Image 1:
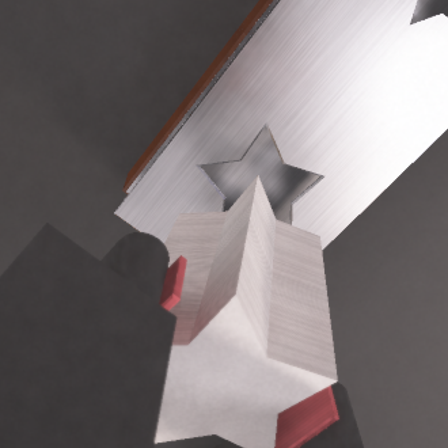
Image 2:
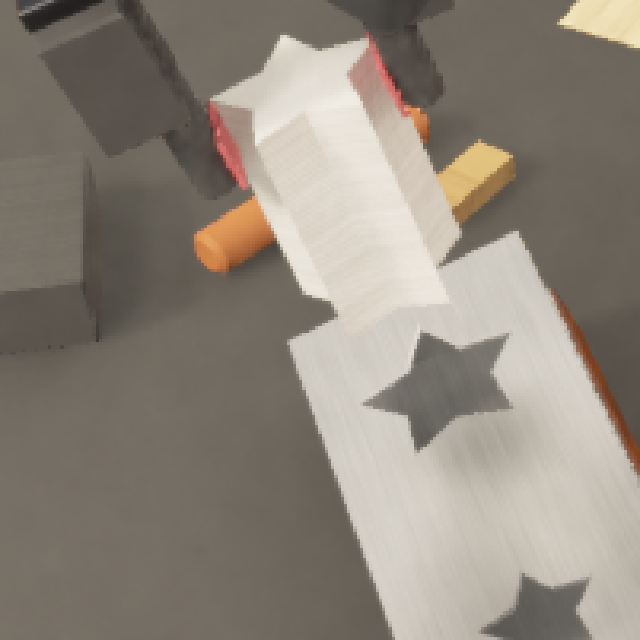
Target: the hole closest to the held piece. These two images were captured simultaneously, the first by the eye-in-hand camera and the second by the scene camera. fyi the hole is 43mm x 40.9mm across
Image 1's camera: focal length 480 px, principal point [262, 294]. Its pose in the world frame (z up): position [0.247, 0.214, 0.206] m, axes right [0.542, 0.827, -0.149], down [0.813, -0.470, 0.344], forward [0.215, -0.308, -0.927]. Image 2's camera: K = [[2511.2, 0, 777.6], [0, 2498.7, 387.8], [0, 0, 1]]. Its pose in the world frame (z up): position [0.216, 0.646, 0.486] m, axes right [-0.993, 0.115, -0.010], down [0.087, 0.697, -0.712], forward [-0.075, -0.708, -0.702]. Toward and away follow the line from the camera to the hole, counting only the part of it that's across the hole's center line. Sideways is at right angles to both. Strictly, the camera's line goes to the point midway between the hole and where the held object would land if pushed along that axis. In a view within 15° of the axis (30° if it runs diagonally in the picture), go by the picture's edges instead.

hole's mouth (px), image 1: [259, 191]
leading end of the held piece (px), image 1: [247, 245]
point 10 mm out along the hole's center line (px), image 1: [261, 201]
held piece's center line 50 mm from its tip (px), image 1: [229, 348]
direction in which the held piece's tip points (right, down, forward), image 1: [0.05, -0.53, 0.85]
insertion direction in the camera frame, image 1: [-0.05, -0.51, 0.86]
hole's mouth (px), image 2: [442, 383]
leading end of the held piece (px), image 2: [387, 279]
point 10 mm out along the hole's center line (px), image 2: [428, 359]
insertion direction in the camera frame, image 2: [0.26, 0.62, 0.74]
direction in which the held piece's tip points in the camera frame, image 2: [0.23, 0.70, 0.68]
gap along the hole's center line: 33.9 mm
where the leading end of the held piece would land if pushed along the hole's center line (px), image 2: [437, 363]
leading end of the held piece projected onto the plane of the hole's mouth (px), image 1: [244, 205]

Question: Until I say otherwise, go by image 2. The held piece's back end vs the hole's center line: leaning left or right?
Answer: right

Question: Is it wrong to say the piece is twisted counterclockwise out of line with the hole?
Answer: Yes

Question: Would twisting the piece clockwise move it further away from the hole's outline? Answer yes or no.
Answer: Yes

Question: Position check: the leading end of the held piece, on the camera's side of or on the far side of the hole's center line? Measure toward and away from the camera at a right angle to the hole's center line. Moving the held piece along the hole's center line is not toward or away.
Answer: far side

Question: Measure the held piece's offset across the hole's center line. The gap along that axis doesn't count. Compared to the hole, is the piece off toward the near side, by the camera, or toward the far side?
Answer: Toward the far side, 7.4 mm.

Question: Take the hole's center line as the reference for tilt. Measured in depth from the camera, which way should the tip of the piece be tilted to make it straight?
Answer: Away from the camera

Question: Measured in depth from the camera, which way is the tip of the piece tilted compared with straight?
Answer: Toward the camera

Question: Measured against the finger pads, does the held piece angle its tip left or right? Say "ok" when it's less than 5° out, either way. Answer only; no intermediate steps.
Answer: ok
